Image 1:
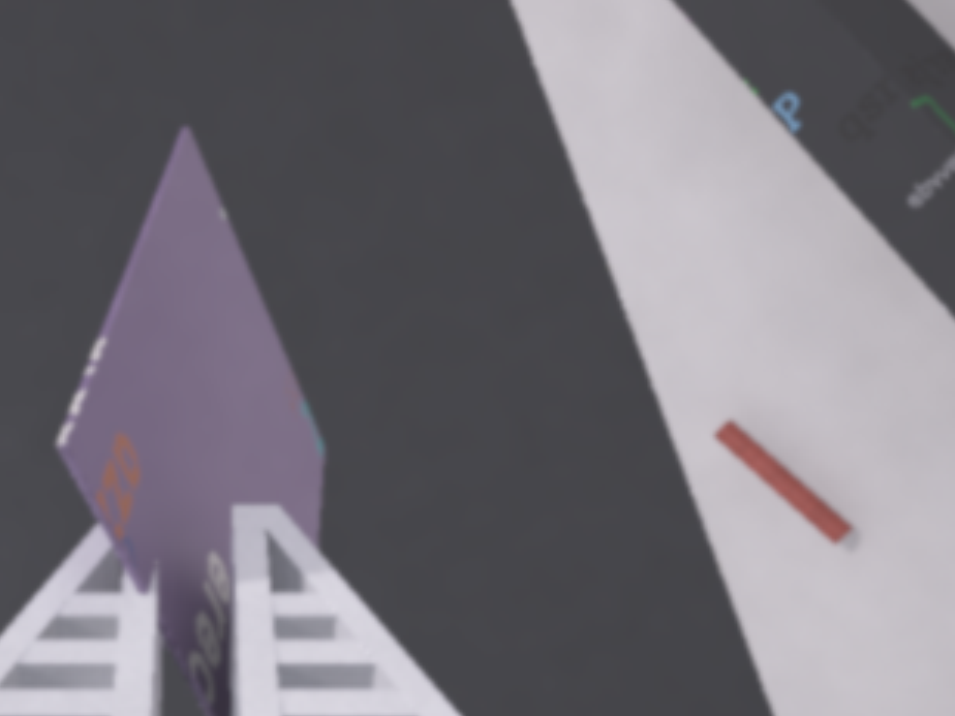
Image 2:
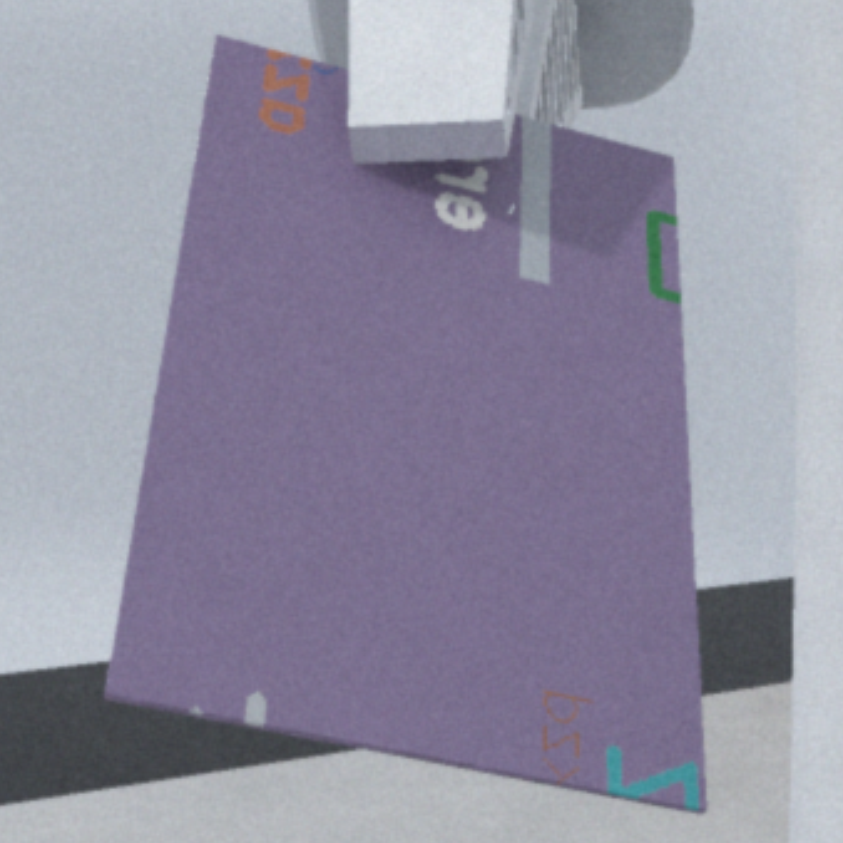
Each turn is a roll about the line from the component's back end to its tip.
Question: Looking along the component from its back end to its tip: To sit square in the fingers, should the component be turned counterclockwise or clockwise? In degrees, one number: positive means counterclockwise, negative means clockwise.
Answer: -24

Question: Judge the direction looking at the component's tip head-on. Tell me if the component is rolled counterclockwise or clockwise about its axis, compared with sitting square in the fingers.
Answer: clockwise
